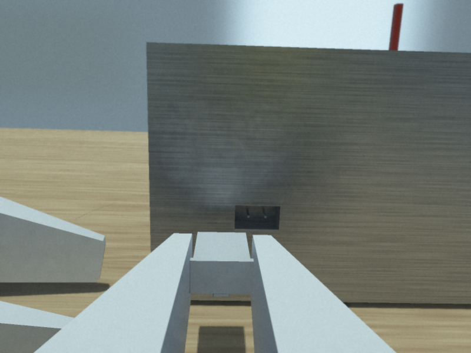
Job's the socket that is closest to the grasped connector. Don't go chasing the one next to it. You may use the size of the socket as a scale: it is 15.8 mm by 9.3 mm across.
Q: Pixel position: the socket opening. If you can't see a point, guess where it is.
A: [257, 218]
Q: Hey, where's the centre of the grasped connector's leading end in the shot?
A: [221, 244]
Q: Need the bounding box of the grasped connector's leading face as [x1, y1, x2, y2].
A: [197, 231, 245, 257]
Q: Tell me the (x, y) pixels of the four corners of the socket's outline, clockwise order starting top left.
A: [235, 205], [280, 206], [278, 231], [234, 230]
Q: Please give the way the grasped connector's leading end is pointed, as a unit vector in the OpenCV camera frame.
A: [-0.03, -0.19, 0.98]
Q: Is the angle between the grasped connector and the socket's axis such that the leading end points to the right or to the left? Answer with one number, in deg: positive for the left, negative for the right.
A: 1
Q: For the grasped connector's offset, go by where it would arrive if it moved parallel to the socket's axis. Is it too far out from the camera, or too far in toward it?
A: Too far out from the camera, 1.6 mm.
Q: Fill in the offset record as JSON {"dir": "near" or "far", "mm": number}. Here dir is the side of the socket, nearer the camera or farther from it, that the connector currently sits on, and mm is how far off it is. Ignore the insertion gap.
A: {"dir": "far", "mm": 1.6}
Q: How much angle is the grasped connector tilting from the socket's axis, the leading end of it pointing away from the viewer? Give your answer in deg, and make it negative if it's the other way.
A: 4
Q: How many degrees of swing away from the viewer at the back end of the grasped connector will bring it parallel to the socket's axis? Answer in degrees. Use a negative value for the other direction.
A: 4
